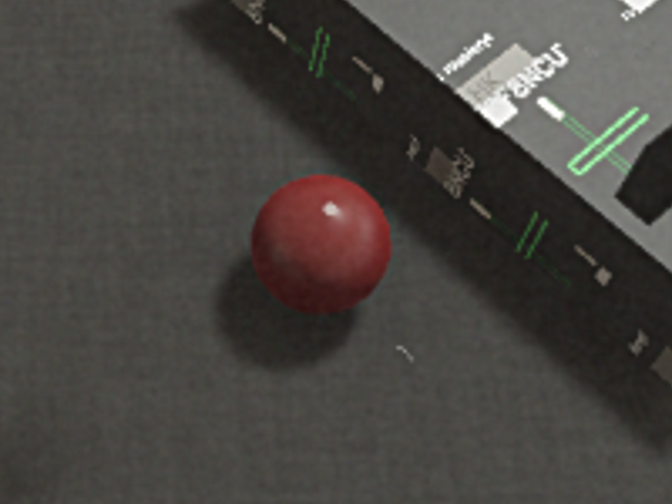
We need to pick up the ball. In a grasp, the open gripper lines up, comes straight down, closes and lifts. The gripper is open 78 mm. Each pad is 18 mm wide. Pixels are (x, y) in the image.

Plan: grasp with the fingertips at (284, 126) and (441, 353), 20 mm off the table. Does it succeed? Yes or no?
Yes
